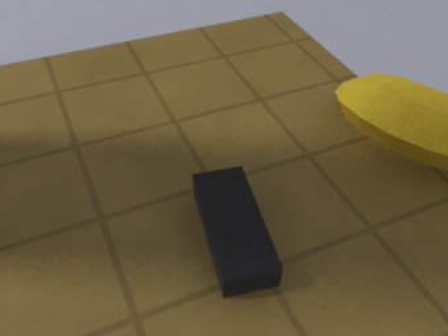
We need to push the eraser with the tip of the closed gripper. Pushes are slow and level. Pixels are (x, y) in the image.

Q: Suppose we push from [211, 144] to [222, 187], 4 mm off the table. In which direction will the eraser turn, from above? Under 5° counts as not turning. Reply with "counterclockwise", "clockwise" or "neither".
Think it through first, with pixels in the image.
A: In the image, it goes mostly down.
The center of mass is at [233, 226].
The push's line passes through the center of mass.
Pushing down, through the center of mass, slides it with almost no turn.
Answer: neither
